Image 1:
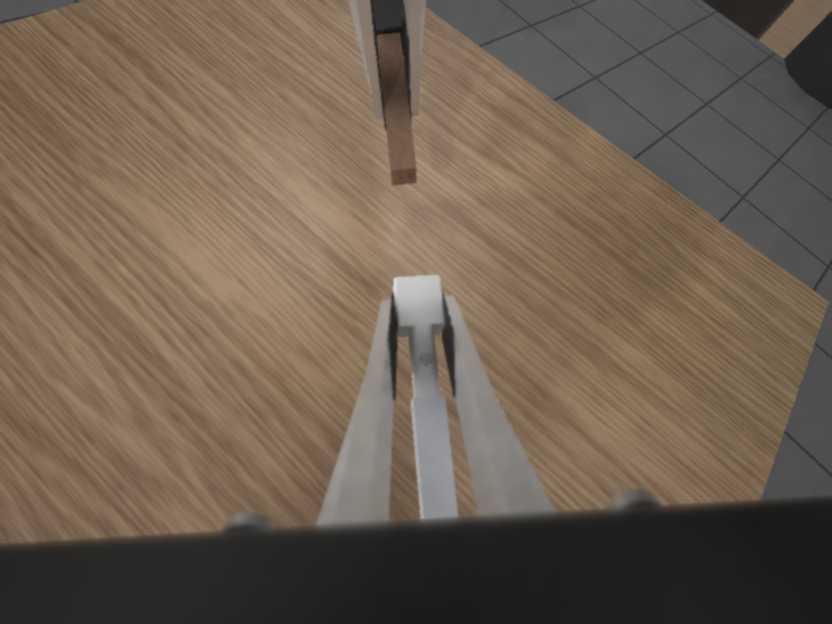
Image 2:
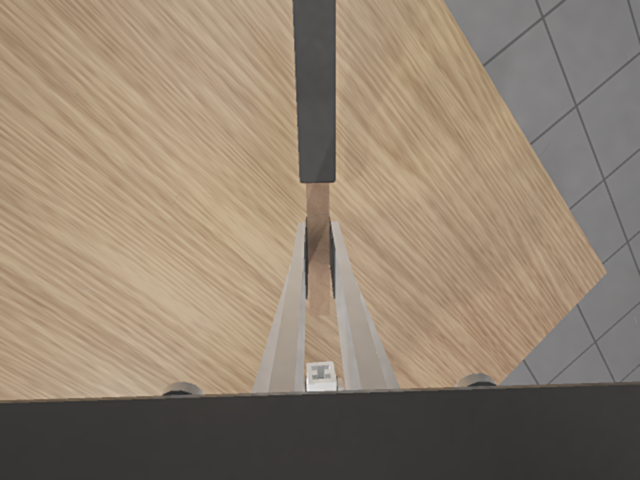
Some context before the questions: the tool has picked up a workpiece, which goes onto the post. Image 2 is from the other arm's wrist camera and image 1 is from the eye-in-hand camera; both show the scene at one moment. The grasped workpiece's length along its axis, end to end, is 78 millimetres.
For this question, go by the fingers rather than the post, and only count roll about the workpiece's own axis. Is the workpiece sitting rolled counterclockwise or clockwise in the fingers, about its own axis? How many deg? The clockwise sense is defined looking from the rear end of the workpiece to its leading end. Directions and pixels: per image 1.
4° clockwise
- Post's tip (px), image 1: x=403, y=177
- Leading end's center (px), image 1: x=415, y=283
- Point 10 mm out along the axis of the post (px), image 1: x=406, y=203
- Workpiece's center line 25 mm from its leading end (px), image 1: x=423, y=363
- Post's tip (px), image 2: x=319, y=309
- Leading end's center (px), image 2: x=320, y=372
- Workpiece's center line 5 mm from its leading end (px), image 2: x=320, y=379
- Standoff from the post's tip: 37.1 mm
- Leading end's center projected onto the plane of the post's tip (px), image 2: x=319, y=307
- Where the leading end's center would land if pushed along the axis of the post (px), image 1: x=404, y=180
